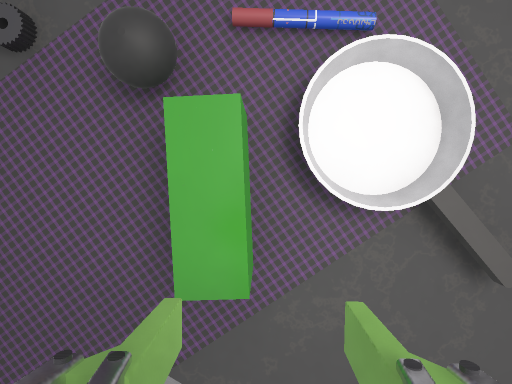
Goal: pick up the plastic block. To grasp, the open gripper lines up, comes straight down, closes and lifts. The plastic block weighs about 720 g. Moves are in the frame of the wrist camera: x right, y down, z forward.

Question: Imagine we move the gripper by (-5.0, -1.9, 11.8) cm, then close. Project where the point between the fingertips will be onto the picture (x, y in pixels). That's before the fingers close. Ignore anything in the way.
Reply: (200, 238)

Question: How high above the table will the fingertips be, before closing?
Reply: 6.7 cm

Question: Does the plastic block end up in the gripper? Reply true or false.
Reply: false

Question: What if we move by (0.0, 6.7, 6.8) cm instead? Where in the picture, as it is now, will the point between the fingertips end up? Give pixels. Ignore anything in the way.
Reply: (260, 378)

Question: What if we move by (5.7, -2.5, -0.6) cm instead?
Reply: (400, 270)

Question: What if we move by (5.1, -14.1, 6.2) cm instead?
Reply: (339, 64)

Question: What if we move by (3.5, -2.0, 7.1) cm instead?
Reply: (312, 248)

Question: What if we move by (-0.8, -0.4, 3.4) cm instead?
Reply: (247, 289)

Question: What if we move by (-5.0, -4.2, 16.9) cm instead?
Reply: (209, 207)

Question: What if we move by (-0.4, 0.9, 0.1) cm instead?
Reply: (254, 344)

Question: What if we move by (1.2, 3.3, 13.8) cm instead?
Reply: (271, 291)
